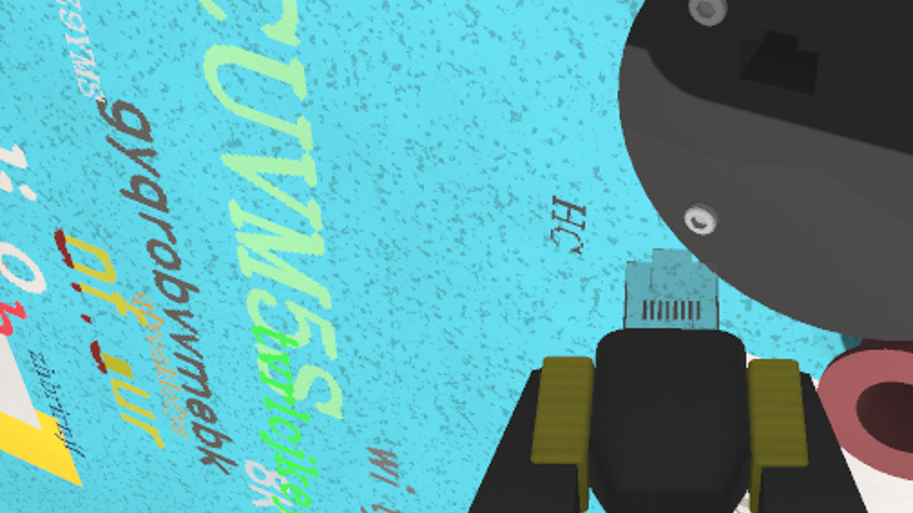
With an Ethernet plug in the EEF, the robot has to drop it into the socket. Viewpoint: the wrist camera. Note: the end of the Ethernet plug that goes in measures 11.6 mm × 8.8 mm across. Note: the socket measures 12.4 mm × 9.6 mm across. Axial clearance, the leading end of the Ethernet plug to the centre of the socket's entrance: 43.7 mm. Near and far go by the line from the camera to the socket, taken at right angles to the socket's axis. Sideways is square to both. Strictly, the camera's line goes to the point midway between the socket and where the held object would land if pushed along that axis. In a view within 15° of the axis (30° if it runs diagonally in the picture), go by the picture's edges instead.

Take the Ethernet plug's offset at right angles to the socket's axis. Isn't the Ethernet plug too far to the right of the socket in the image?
Yes
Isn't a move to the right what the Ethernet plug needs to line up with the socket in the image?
No
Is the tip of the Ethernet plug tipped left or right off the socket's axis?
left
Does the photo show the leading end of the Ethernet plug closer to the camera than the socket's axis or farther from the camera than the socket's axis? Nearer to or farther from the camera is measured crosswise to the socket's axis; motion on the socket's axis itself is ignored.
farther
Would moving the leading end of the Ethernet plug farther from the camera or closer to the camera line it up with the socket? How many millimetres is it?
closer, 6 mm
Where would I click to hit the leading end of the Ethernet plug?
x=671, y=279
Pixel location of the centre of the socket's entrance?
x=777, y=66
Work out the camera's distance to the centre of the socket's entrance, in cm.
18.6 cm
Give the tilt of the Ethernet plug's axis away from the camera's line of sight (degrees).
42 deg
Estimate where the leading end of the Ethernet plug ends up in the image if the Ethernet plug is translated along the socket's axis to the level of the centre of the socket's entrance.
x=778, y=103
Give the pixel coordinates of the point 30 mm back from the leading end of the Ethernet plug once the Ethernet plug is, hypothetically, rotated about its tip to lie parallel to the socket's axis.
x=570, y=446
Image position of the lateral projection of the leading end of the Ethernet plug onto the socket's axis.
x=667, y=239
